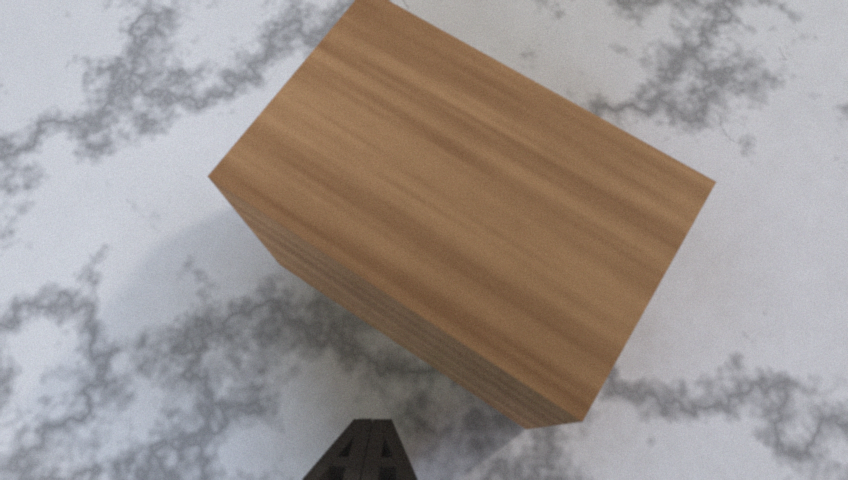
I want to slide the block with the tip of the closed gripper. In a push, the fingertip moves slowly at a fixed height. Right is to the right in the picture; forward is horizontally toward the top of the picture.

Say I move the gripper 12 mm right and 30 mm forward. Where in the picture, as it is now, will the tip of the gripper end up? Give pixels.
(432, 302)

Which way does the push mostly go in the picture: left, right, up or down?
up

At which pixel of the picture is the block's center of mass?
(454, 231)

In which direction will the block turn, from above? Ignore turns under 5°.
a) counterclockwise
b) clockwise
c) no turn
c

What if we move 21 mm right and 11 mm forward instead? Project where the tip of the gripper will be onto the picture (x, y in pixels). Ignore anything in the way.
(480, 394)

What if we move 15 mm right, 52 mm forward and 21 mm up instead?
(450, 162)

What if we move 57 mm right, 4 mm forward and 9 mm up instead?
(688, 430)
